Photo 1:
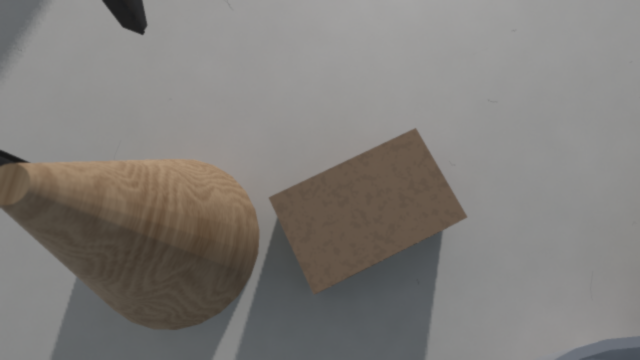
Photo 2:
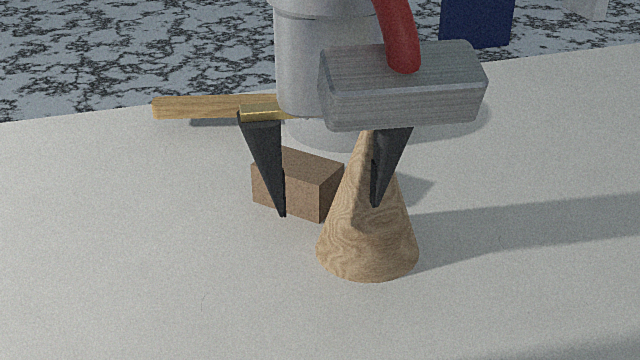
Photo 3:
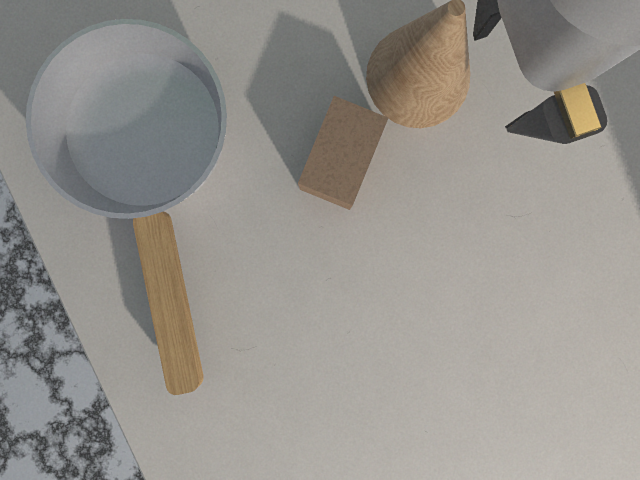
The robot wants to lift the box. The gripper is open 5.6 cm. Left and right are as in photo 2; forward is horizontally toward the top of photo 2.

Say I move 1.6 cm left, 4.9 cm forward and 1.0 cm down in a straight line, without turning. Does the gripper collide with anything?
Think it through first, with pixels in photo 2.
Path of the gripper's tip: (328, 209) to (305, 183)
Height above the table: 5.7 cm to 4.7 cm
After 0.4 cm, a finger hits the cone at (372, 197).
Answer: Yes
